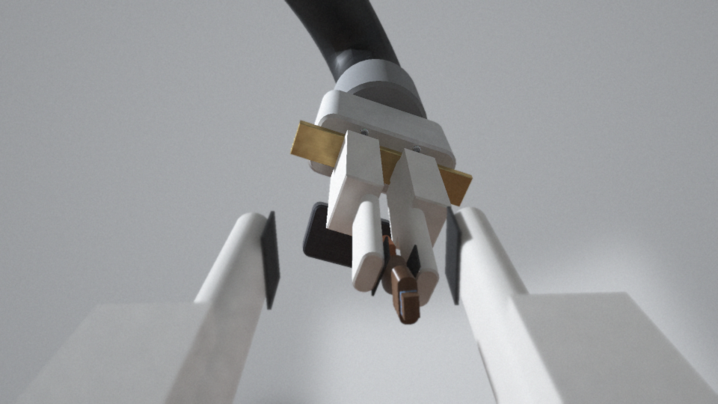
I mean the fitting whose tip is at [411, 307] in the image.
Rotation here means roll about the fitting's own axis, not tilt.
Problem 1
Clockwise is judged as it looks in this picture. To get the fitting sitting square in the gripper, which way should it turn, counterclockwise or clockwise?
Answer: clockwise
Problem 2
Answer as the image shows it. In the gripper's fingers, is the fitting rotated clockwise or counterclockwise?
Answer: counterclockwise
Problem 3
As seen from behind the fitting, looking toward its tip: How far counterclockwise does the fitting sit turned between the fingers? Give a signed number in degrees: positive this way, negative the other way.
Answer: -22
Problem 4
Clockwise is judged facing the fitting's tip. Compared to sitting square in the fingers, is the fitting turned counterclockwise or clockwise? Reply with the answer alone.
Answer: counterclockwise
